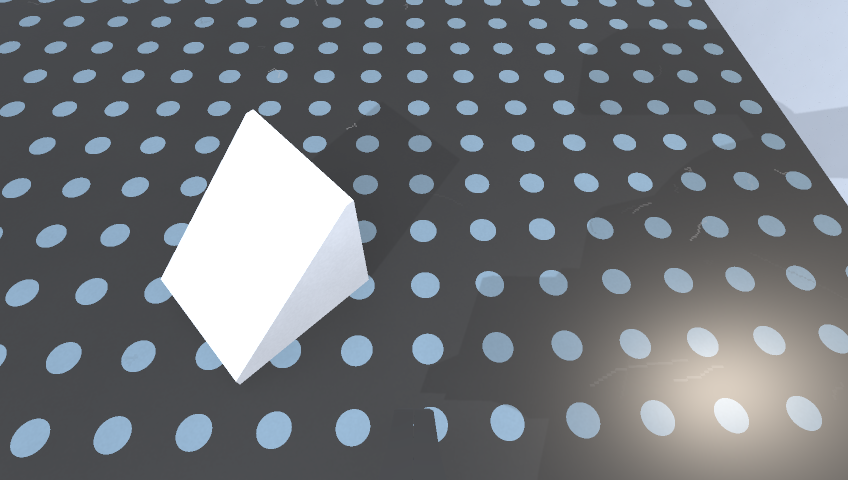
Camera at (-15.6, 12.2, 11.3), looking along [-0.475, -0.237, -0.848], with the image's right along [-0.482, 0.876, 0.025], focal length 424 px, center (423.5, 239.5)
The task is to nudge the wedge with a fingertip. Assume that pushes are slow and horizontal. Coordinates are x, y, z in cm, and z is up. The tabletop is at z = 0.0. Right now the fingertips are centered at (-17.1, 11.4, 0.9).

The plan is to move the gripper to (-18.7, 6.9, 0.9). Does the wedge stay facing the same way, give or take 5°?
Yes

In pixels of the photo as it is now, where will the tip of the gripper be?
(299, 274)

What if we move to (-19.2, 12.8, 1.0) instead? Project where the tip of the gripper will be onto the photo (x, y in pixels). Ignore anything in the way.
(506, 362)

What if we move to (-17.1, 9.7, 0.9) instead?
(352, 378)
